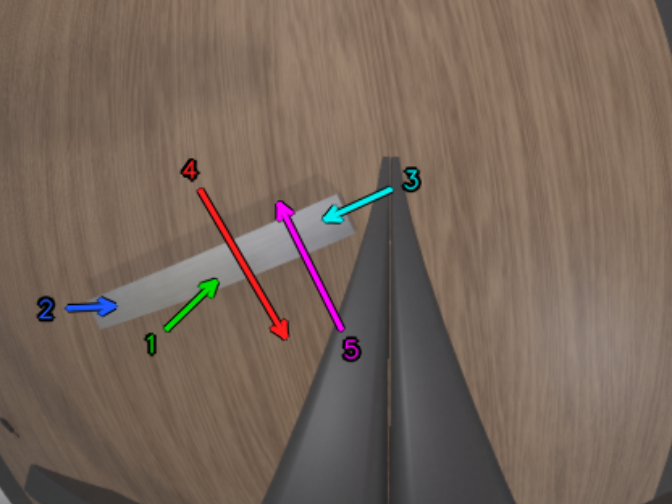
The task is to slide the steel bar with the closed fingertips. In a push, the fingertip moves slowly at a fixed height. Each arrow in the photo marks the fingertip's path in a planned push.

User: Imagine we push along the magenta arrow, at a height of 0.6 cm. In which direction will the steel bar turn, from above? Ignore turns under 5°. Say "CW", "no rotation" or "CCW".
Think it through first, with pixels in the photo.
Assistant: The push goes from (341, 328) to (279, 204).
In the photo, it goes mostly up.
The center of mass is at (196, 275).
The push's line passes right of the center of mass.
Pushing up, right of the center of mass, turns it counterclockwise.
Answer: CCW
